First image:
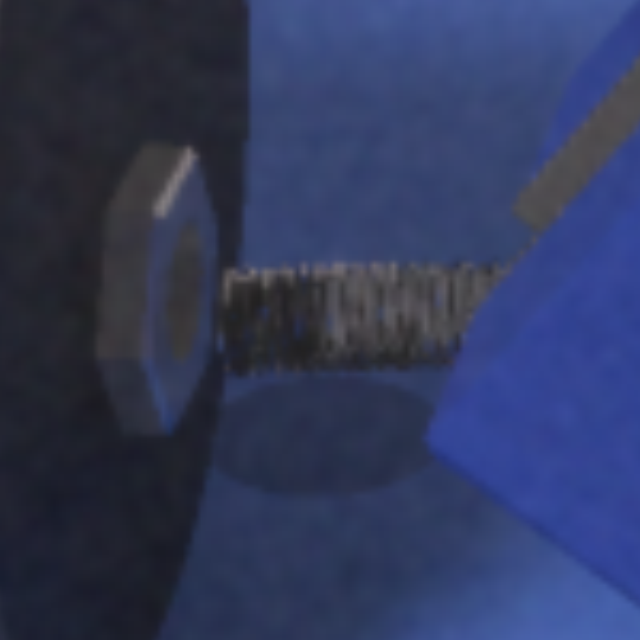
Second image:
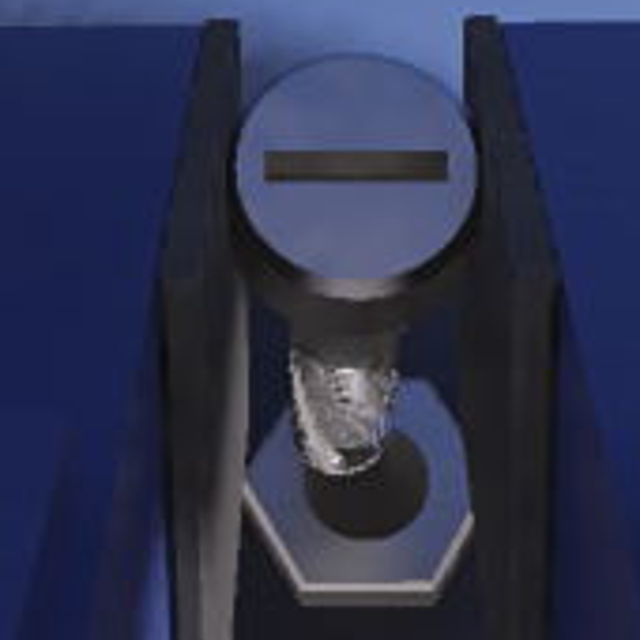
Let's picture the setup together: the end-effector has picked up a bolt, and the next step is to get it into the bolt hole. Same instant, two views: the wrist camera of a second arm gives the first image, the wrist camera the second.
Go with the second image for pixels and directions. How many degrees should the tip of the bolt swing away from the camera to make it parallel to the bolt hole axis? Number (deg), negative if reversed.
-7.2
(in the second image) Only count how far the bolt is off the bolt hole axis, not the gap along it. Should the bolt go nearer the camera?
Yes
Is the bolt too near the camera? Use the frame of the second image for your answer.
No
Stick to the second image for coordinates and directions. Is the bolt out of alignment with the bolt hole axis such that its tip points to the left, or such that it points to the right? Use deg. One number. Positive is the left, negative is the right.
1.3
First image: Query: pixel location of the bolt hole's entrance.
(185, 291)
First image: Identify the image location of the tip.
(232, 322)
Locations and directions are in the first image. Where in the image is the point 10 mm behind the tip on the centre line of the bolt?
(414, 316)
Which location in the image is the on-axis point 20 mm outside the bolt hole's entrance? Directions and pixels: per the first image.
(560, 318)
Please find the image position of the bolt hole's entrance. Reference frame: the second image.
(366, 479)
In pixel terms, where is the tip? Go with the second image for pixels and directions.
(340, 426)
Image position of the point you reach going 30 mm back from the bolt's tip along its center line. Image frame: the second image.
(351, 242)
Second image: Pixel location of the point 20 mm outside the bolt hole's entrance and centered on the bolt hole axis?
(368, 330)
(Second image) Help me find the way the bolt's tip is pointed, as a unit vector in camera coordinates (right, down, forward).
[0.01, 0.46, 0.89]
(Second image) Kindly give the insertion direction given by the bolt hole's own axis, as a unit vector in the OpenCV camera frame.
[0.03, 0.57, 0.82]
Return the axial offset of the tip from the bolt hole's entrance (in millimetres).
2.0 mm
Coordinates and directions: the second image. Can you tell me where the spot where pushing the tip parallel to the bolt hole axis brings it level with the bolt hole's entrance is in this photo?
(340, 440)
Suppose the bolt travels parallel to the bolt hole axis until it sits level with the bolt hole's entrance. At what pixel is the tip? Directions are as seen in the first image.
(195, 319)
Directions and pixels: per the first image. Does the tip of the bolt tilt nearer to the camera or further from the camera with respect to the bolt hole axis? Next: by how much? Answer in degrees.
Further, 4.6 deg
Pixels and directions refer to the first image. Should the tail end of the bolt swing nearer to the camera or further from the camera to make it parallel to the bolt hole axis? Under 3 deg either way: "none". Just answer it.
Further
